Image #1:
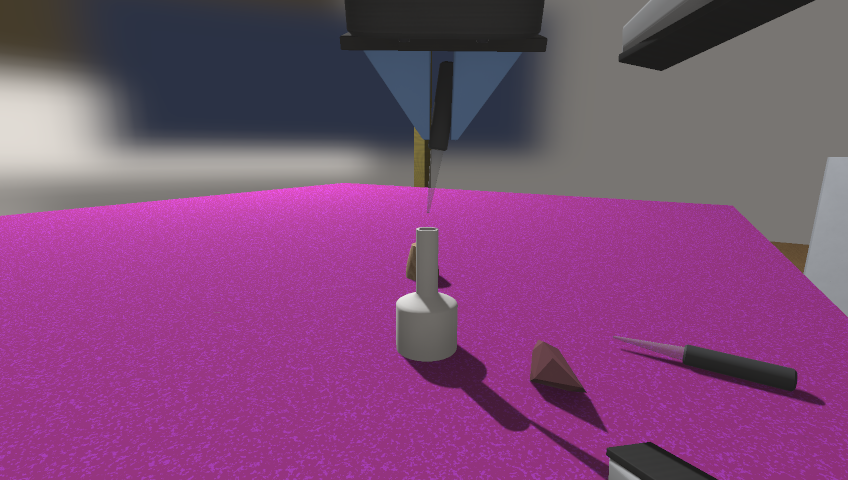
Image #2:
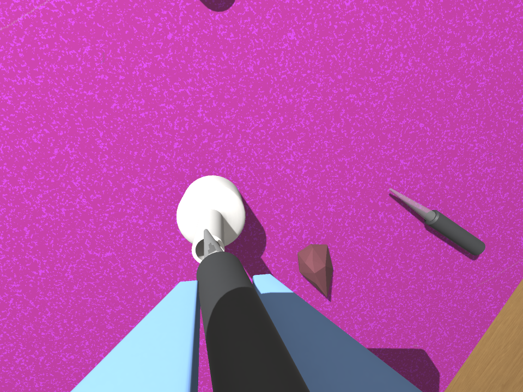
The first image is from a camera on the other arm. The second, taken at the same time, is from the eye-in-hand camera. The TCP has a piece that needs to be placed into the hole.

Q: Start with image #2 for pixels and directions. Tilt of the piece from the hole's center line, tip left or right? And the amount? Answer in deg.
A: 7 degrees left
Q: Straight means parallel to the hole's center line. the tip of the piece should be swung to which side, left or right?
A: right
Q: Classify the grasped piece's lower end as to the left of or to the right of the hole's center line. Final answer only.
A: Left
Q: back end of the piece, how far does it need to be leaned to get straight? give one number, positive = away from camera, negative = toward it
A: +4°
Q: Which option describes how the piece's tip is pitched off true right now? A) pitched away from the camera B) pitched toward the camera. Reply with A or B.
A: A
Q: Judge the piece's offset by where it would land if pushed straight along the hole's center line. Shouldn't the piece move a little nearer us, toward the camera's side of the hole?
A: No
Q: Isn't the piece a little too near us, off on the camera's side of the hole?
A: Yes
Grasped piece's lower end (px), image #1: (427, 212)
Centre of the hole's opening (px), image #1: (427, 229)
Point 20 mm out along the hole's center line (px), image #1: (427, 191)
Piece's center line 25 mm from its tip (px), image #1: (434, 167)
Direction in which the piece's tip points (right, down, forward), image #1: [-0.14, 0.97, 0.17]
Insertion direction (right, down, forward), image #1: [-0.01, 0.98, 0.21]
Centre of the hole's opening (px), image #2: (208, 250)
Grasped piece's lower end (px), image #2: (205, 230)
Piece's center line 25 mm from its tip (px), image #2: (214, 257)
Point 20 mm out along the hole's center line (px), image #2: (205, 276)
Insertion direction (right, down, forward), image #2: [-0.13, -0.22, 0.97]
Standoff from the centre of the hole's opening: 7.2 mm
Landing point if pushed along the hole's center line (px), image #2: (206, 224)
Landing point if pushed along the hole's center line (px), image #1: (427, 225)
